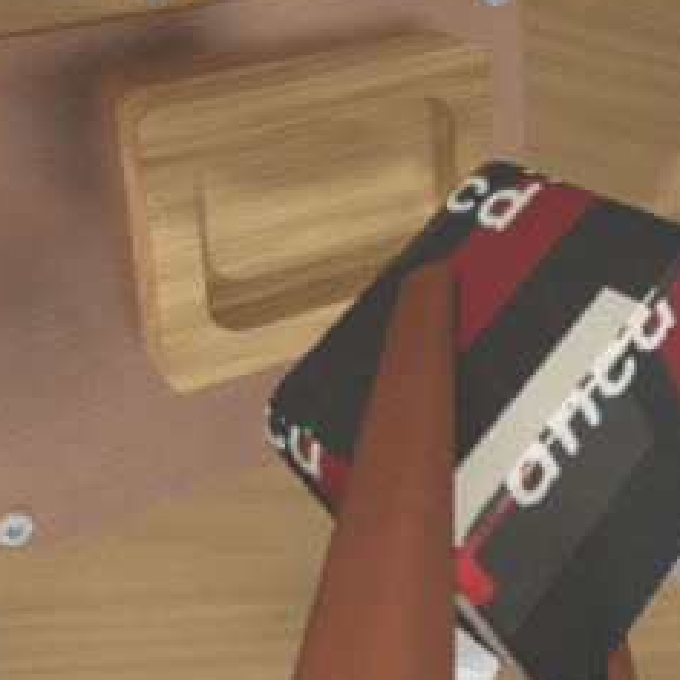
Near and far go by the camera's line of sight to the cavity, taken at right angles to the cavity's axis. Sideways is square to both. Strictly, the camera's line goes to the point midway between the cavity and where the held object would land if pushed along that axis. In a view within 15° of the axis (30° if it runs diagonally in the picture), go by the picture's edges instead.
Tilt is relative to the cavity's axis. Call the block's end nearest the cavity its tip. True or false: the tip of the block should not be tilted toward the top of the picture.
False
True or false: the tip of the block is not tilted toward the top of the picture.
True
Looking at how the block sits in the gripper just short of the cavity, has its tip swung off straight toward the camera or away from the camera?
Its tip has swung 7° toward the camera.
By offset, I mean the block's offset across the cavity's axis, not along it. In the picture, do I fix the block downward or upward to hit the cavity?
Fix it upward in the picture.
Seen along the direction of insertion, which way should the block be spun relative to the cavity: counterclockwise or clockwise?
It should be spun clockwise.
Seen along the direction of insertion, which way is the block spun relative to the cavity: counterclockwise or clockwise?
It's spun counterclockwise.
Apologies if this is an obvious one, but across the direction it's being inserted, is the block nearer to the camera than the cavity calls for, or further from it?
nearer
